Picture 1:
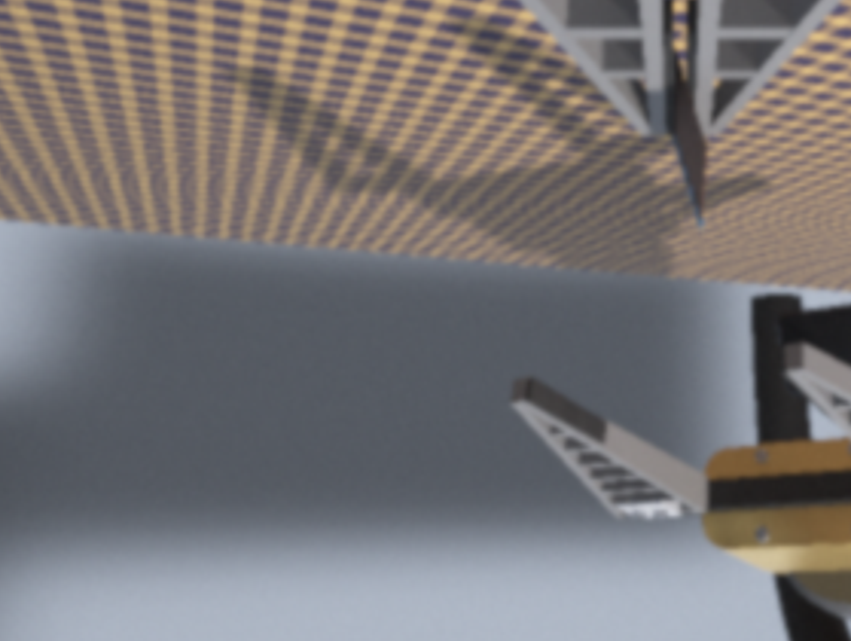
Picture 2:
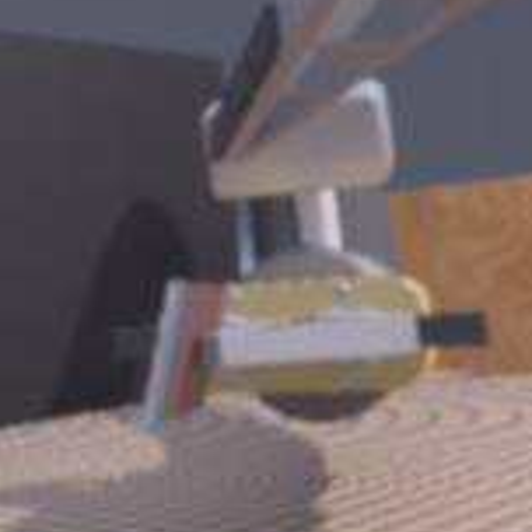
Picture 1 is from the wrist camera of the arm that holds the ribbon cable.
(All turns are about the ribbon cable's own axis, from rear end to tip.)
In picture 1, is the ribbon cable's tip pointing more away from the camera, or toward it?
away
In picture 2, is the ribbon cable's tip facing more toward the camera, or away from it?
toward
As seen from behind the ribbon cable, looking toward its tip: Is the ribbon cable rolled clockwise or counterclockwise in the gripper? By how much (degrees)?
16° counterclockwise
